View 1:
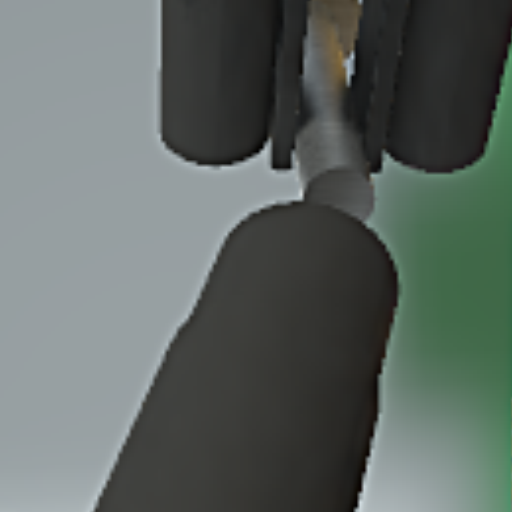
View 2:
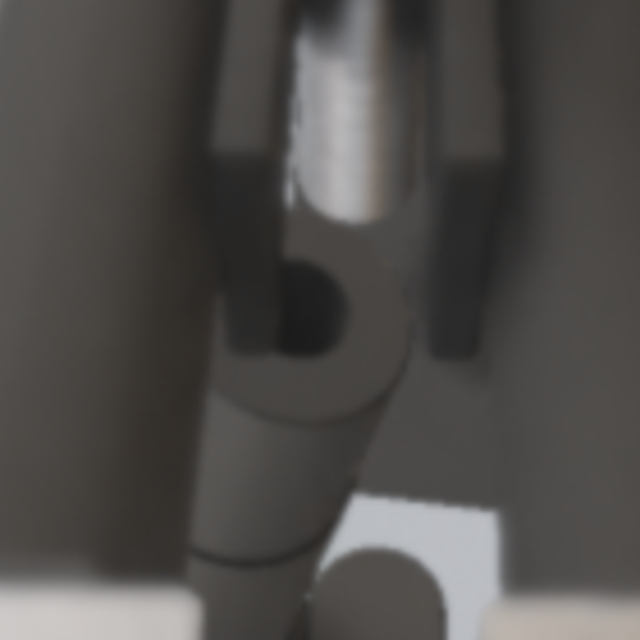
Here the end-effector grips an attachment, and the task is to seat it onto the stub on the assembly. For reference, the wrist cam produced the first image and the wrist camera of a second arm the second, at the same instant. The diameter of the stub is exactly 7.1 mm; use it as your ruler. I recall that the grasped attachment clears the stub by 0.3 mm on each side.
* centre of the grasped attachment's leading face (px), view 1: (306, 283)
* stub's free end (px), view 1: (338, 201)
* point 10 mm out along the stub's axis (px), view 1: (347, 252)
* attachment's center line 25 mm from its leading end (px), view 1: (245, 462)
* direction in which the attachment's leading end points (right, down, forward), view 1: [0.24, -0.64, 0.73]
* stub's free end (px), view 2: (358, 176)
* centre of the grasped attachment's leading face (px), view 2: (295, 306)
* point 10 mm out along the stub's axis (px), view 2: (353, 289)
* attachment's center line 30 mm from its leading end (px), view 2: (200, 547)
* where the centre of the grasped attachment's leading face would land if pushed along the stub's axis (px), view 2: (296, 158)
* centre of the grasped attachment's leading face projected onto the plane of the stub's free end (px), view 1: (297, 212)
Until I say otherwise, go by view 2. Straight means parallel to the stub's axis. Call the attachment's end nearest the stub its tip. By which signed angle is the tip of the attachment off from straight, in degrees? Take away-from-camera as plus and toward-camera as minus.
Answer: -3°
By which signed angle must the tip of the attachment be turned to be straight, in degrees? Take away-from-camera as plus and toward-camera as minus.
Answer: +3°
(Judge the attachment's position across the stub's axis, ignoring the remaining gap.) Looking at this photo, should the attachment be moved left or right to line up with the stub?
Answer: It should be moved right.
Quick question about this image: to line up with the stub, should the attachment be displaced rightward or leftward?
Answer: It should be displaced rightward.
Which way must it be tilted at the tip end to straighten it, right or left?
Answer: left
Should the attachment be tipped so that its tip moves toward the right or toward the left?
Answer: Its tip should move toward the left.
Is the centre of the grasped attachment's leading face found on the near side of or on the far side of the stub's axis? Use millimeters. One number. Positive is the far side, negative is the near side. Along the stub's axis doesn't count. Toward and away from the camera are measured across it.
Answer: 1
